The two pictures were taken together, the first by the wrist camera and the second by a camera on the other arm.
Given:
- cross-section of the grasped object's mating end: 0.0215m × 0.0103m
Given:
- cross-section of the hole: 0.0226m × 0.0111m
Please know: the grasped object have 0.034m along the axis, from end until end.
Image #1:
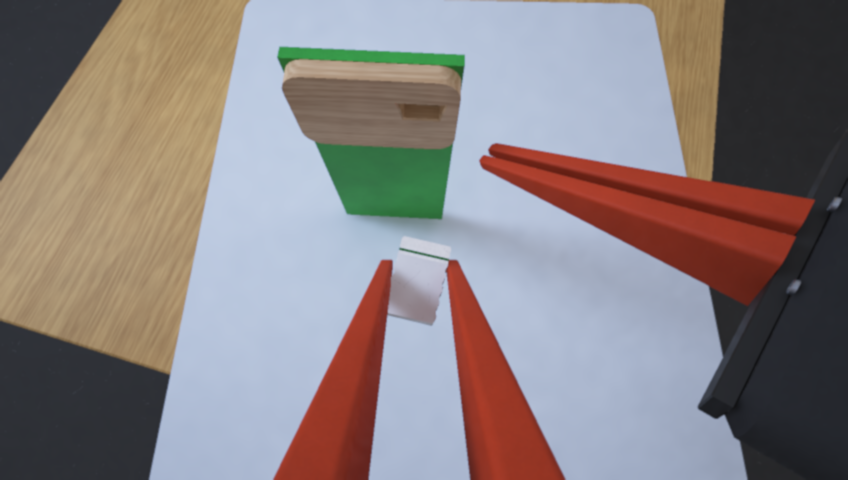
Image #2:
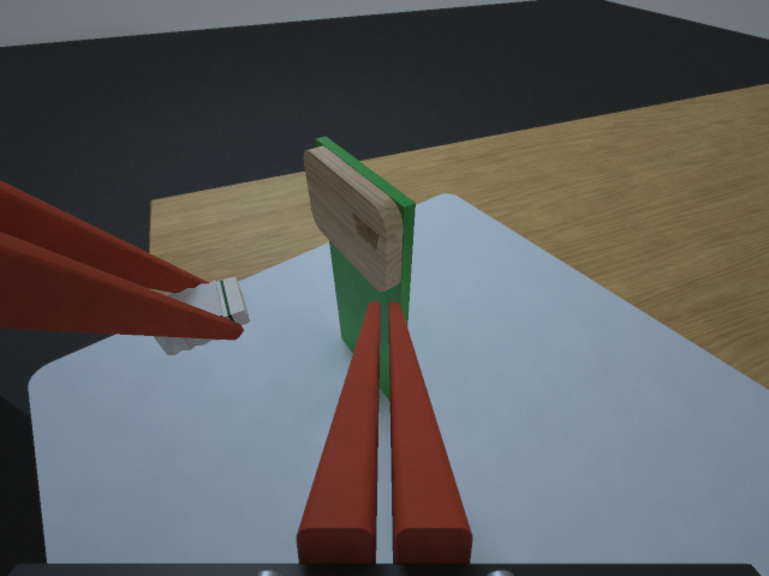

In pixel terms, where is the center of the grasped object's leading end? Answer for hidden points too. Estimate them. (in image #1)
(426, 244)

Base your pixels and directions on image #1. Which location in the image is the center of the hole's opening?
(421, 112)

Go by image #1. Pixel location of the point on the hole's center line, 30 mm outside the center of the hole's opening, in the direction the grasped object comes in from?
(417, 168)

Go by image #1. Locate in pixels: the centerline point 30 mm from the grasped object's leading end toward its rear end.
(410, 311)

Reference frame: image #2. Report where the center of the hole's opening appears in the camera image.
(365, 233)

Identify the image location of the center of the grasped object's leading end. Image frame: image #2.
(243, 300)

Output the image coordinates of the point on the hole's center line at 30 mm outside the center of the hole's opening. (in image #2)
(310, 255)

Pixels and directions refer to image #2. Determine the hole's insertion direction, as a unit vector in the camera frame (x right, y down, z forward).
[0.82, -0.40, 0.40]

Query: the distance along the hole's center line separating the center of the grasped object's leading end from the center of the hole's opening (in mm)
65 mm

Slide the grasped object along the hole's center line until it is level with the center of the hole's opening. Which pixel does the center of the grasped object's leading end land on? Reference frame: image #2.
(372, 245)

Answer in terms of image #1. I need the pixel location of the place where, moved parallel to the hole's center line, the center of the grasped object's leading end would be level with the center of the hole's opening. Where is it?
(433, 117)

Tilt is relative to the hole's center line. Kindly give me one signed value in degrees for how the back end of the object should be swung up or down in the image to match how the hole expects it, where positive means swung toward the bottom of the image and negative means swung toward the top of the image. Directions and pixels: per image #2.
+5°

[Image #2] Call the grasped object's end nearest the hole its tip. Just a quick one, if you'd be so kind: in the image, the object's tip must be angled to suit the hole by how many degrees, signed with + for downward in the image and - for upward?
-5°

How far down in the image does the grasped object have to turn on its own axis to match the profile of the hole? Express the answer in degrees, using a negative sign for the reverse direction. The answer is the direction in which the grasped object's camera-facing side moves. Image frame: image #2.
0

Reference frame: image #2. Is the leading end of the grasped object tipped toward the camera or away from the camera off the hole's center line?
Toward

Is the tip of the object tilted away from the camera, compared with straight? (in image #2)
No

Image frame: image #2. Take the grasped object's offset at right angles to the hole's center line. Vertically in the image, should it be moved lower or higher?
Higher

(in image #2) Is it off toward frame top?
No

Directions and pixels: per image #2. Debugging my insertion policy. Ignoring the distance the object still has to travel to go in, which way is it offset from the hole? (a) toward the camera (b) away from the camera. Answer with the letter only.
a

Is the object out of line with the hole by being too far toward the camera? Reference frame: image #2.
Yes

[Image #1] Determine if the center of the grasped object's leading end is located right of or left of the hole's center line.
Right

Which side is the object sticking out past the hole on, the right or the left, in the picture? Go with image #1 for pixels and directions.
right
